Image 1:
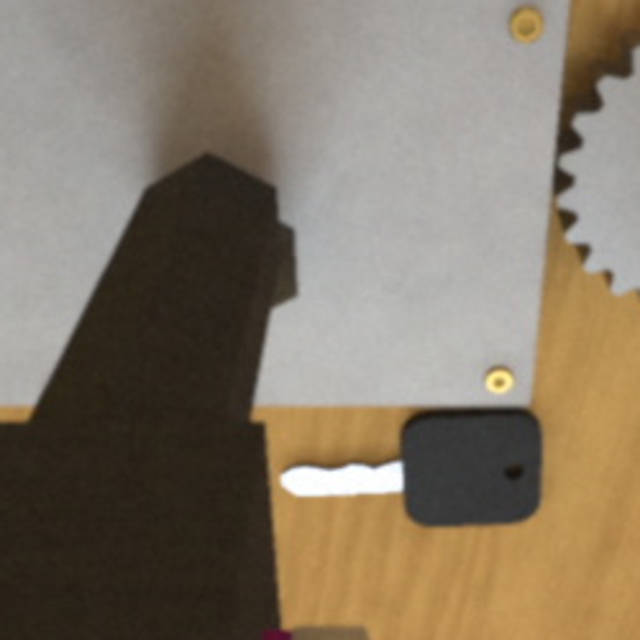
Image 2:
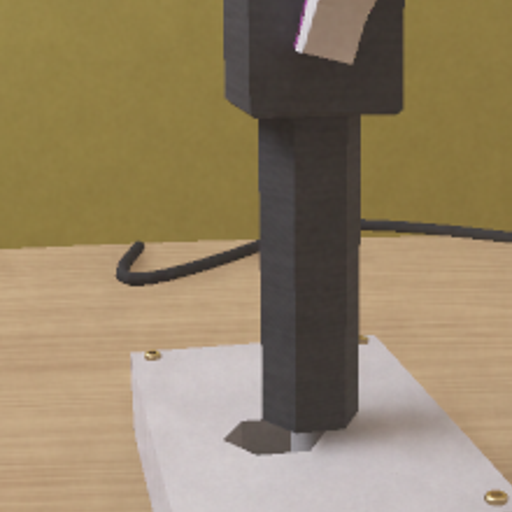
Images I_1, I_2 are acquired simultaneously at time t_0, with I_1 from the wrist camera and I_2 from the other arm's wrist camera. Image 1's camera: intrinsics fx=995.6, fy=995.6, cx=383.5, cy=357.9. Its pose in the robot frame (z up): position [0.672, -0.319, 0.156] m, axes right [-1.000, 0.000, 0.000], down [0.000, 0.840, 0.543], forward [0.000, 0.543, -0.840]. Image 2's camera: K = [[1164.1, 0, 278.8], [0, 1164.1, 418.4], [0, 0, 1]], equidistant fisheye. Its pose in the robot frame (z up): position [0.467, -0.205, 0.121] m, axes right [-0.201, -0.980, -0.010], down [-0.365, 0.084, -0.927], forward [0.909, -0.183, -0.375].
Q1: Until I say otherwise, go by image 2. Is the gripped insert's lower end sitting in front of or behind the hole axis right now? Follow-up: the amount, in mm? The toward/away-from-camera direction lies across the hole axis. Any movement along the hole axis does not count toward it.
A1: behind, 2.9 mm

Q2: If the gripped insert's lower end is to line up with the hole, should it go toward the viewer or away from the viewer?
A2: toward

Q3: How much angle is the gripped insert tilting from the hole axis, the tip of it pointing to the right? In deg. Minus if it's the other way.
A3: 0

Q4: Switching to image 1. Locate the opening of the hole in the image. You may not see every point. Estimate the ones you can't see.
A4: [231, 262]

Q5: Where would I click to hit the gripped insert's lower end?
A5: [214, 222]

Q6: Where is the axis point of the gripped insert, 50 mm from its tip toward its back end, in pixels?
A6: [143, 436]

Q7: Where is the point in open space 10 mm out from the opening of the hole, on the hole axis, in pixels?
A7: [221, 295]

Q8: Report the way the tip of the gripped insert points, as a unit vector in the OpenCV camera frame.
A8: [0.00, -0.54, 0.84]

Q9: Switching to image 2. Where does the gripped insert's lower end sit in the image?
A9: [310, 415]

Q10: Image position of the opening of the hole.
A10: [274, 435]

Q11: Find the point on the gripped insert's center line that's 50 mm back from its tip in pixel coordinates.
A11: [310, 188]

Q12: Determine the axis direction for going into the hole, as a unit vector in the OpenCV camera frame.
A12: [0.01, 0.93, 0.37]

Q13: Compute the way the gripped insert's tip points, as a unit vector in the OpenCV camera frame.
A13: [0.01, 0.93, 0.37]

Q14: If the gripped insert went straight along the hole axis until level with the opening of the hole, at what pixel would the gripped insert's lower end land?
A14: [310, 430]

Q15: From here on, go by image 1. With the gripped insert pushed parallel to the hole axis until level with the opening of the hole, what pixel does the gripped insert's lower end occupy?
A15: [218, 212]

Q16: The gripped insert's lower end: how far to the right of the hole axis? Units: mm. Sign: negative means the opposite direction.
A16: -3.9

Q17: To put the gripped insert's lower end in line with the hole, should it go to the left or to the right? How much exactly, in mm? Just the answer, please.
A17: right, 3.9 mm
